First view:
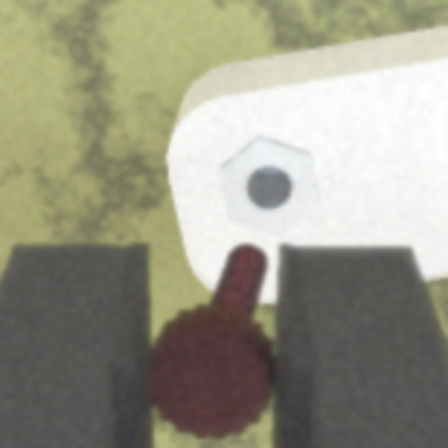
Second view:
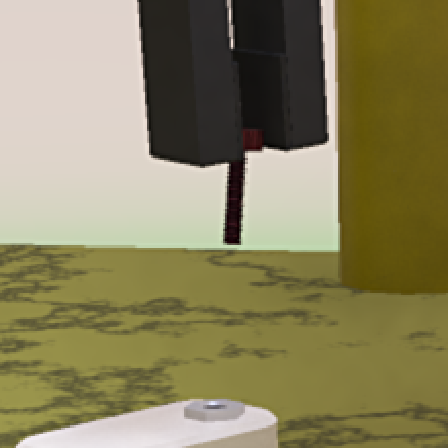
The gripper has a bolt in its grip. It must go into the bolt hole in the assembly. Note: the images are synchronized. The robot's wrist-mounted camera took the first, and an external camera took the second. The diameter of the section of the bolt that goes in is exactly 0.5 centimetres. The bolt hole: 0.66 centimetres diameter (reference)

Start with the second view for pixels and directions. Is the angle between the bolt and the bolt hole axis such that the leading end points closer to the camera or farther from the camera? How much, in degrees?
Closer, 3°
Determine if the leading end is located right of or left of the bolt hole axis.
Right
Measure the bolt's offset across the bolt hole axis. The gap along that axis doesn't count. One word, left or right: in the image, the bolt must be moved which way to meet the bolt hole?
left
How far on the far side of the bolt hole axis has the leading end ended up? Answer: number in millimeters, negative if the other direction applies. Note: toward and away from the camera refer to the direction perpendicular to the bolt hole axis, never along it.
-5.0
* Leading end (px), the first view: (247, 261)
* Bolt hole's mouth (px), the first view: (269, 189)
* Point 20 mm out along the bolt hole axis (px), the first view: (266, 245)
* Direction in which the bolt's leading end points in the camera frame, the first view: [0.15, -0.44, 0.88]
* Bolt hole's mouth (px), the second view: (214, 405)
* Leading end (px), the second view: (232, 244)
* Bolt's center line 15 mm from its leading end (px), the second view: (236, 181)
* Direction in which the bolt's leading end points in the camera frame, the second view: [-0.05, 0.97, 0.26]
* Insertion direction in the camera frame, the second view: [0.04, 0.95, 0.31]
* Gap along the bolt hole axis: 40.6 mm
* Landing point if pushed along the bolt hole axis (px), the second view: (235, 409)
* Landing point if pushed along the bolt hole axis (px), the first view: (257, 143)
